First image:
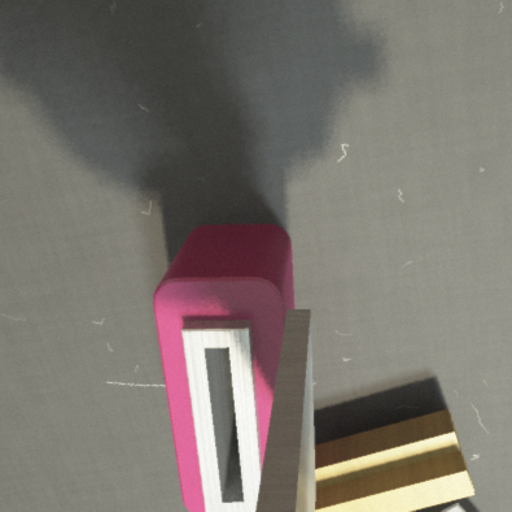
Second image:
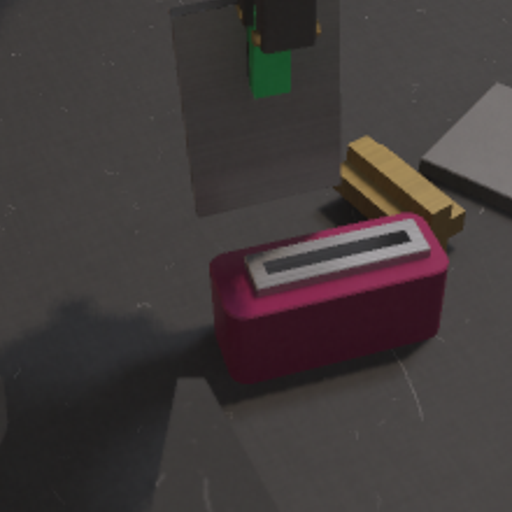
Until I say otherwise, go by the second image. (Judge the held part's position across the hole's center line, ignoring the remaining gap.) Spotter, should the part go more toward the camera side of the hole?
Yes
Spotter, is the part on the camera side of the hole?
No
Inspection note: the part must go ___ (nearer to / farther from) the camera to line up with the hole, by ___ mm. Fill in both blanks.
Nearer to, 15 mm
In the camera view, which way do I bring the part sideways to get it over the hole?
To the right
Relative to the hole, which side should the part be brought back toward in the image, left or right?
Right
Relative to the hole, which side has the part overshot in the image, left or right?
Left
